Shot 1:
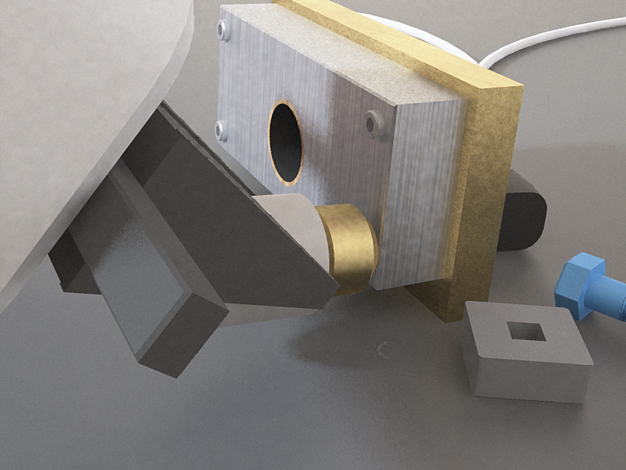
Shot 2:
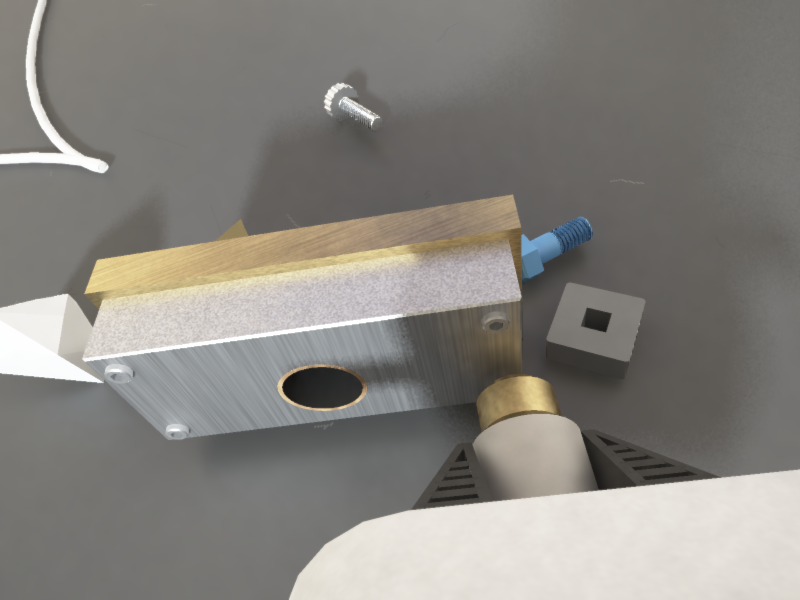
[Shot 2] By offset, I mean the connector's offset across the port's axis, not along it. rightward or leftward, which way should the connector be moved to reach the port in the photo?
leftward

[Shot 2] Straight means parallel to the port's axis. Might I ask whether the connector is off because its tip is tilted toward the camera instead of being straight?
No

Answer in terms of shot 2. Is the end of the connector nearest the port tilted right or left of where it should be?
left

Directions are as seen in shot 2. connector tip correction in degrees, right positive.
2

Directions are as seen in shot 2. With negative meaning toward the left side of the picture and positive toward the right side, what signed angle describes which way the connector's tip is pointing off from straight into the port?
-2°
